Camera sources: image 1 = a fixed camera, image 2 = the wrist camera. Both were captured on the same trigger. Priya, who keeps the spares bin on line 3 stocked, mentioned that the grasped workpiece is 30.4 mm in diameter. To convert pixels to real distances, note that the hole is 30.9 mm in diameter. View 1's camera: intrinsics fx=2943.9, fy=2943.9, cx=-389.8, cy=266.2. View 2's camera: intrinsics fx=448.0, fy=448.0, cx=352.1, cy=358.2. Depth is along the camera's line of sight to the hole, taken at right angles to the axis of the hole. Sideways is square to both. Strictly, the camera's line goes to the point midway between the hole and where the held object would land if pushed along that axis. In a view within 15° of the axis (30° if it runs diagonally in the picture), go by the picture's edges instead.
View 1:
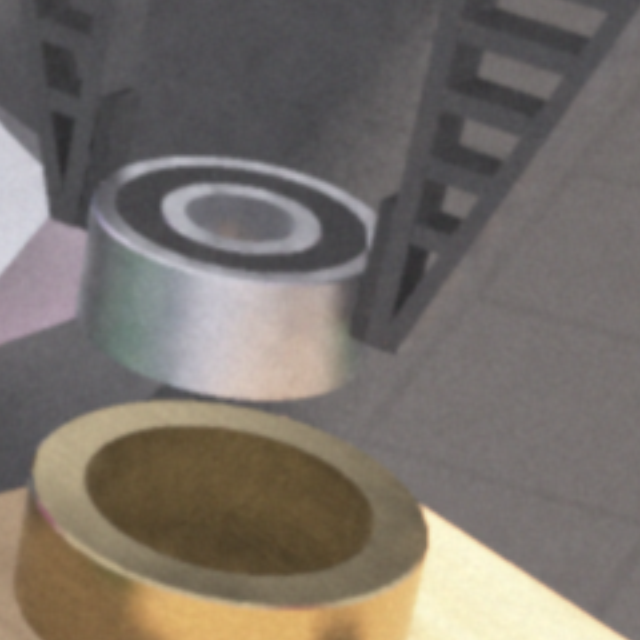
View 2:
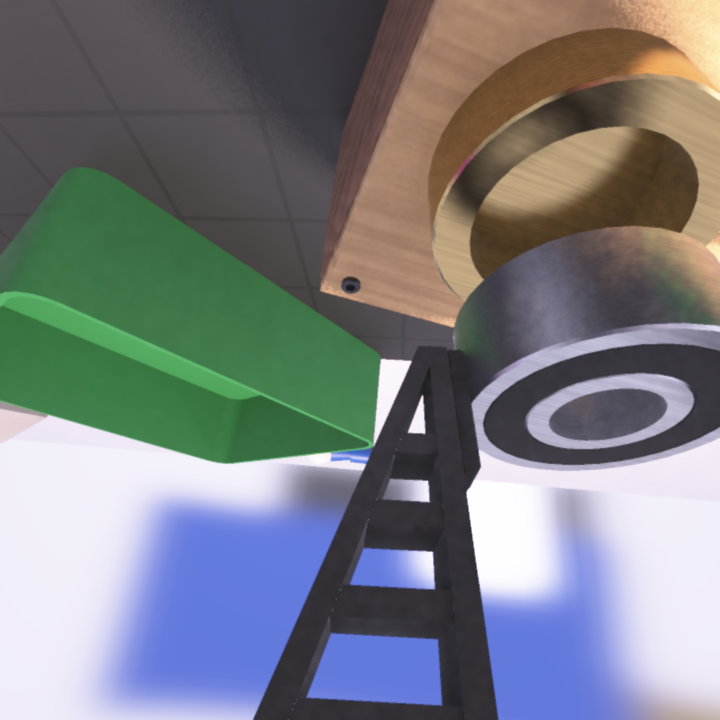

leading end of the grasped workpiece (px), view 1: [220, 328]
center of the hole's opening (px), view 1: [228, 497]
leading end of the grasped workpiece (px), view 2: [576, 326]
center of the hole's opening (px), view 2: [575, 230]
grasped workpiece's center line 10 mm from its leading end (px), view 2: [598, 394]
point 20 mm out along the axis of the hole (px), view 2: [614, 334]
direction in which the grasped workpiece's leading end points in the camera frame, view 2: [0.05, -0.80, 0.59]
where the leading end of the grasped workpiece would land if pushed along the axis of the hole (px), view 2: [545, 230]
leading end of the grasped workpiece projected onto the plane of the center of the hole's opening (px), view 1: [192, 483]
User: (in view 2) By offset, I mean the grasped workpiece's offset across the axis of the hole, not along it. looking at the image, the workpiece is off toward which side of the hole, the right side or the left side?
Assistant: the left side
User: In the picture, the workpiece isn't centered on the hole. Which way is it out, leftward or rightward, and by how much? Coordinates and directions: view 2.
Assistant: Leftward, 3.7 mm
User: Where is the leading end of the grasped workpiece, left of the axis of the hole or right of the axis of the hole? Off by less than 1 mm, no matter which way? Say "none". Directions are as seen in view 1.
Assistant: left
